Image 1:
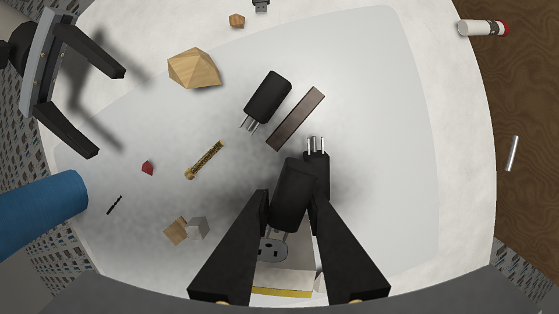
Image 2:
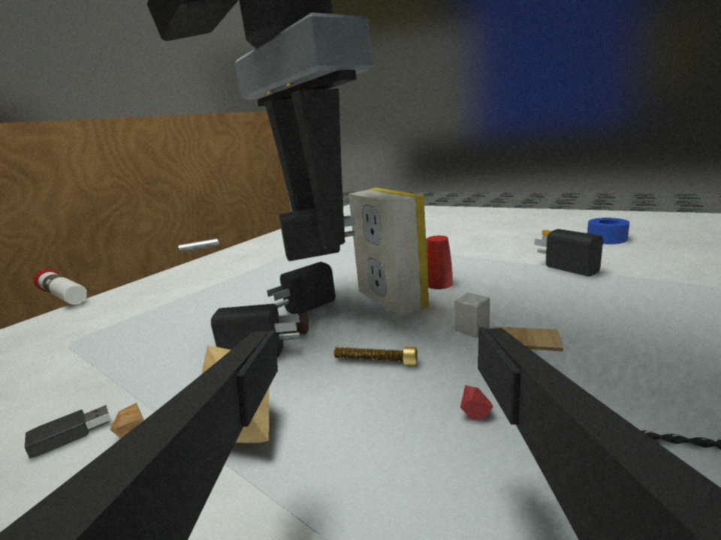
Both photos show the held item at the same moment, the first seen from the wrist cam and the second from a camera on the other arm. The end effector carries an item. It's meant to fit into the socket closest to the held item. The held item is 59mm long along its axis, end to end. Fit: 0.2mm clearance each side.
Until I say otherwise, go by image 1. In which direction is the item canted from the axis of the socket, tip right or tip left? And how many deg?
Left, 13 degrees
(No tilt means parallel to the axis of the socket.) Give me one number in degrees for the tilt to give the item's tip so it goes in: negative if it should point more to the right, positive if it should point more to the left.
-13°
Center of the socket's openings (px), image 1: (268, 249)
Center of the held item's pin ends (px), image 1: (275, 235)
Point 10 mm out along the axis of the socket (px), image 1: (268, 239)
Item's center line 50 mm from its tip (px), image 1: (297, 176)
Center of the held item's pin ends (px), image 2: (353, 226)
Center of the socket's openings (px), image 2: (371, 224)
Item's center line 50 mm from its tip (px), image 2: (293, 236)
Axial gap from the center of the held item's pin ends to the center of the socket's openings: 14.7 mm
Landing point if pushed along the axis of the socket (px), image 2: (368, 222)
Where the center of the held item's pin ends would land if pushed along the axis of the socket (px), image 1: (274, 250)
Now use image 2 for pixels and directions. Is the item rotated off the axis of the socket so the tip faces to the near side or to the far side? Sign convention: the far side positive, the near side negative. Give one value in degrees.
-13
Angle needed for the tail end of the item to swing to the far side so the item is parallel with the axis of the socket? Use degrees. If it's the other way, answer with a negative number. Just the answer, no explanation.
-13
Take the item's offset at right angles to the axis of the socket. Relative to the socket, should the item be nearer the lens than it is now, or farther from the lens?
Nearer
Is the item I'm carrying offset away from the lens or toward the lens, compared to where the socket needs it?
It's offset away from the lens.
